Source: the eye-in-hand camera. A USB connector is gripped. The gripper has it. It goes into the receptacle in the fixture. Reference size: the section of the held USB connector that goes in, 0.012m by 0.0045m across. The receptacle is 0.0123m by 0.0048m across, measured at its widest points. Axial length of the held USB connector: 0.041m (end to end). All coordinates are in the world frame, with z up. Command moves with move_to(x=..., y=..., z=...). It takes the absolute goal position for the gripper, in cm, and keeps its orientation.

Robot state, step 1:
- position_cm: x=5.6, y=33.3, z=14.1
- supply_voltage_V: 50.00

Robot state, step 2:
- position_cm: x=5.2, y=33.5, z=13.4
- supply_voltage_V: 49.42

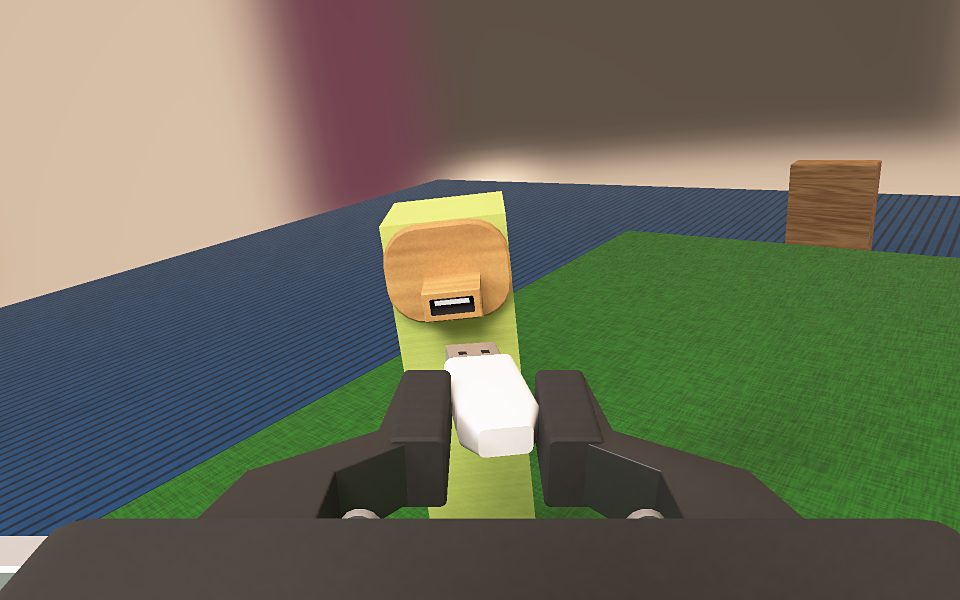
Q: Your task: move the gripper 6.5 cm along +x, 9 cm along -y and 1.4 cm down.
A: move_to(x=11.7, y=24.5, z=12.0)
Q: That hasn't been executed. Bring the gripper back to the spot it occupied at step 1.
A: move_to(x=5.6, y=33.3, z=14.1)
